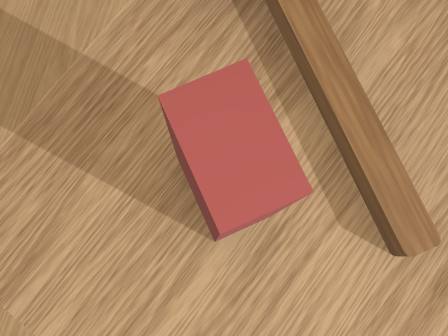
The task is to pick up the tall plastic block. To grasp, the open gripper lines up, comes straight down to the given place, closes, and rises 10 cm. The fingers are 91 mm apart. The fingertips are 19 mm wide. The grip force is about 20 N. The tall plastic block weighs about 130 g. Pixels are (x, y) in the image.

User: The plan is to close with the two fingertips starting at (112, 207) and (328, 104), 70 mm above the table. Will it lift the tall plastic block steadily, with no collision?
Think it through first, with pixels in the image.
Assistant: Way in: clear.
The fingers overlap it by 23 mm from their tips.
Width at the pads: 32 mm
Once gripped, the pads press on it head-on.
Weight: about 130 g
Center of mass: (227, 170), 3 mm horizontally from the middle of where it's gripped
The pads can hold that.
Answer: Yes
